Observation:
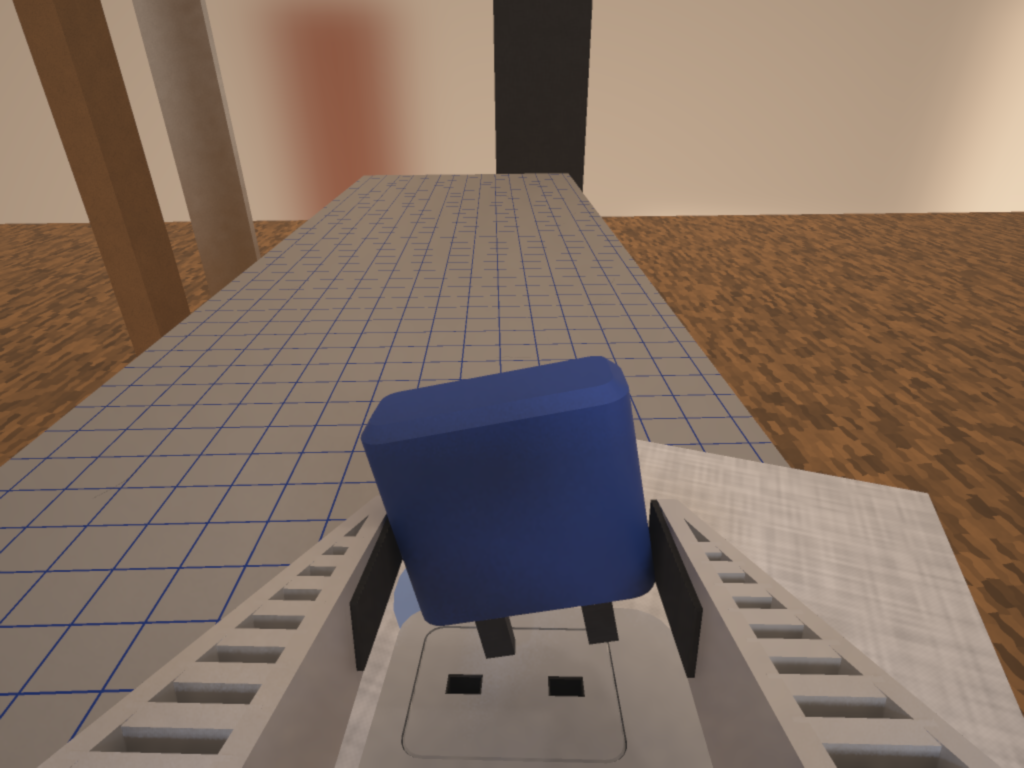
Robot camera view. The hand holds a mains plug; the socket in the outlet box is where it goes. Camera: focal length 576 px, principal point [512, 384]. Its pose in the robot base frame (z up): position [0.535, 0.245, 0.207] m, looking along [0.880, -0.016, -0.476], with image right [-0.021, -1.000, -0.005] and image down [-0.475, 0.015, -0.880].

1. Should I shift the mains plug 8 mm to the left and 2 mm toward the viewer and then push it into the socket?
Not yet. Swing the mains plug's back end 11 degrees to the right and 6 degrees away from the viewer, pivoting on its tip. Then make that move, and push it straight in.

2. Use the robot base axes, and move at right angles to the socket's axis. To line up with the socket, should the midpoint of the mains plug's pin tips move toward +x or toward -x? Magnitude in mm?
-x, 1 mm

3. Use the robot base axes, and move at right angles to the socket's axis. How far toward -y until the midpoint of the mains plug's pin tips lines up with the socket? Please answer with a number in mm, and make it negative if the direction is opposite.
-8

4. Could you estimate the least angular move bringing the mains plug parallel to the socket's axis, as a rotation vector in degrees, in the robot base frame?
[12, 5, -2]

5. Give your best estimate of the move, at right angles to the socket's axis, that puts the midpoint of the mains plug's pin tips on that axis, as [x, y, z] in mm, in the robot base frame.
[-1.1, 7.9, 0.3]

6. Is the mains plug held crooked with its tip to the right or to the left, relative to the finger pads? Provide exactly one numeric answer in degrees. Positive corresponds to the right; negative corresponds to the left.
12

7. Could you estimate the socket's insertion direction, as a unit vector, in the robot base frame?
[-0.18, 0.01, -0.98]
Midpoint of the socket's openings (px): [515, 685]
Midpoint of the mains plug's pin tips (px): [551, 643]
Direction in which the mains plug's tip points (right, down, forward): [0.20, 0.90, 0.38]
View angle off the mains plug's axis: 43 degrees
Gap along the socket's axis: 10 mm
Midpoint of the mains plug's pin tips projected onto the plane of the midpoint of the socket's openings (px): [550, 680]
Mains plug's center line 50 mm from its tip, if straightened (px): [557, 426]
